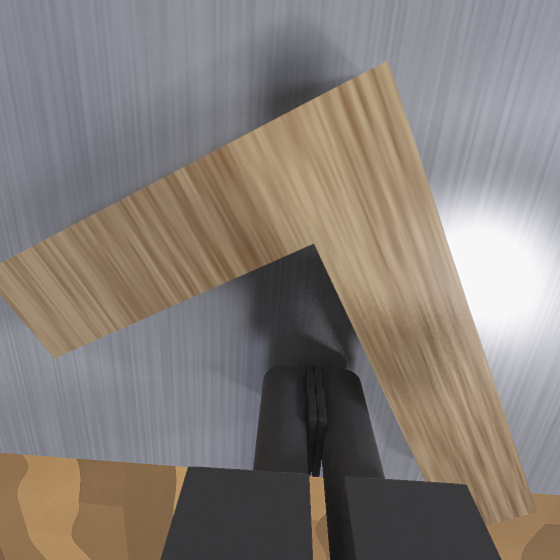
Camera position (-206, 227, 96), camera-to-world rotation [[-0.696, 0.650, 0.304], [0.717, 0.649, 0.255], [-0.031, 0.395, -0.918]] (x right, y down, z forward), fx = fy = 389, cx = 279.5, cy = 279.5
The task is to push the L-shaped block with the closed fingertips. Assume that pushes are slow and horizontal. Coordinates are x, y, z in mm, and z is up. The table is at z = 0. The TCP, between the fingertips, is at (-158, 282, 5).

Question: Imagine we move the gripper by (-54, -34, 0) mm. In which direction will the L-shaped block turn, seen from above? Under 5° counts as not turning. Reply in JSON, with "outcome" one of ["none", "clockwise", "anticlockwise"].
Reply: {"outcome": "anticlockwise"}

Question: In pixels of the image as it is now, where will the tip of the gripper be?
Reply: (378, 167)

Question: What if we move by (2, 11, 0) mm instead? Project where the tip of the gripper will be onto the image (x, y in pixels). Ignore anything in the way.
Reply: (331, 416)

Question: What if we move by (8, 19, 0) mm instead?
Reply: (333, 441)

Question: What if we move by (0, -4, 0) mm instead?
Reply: (300, 382)
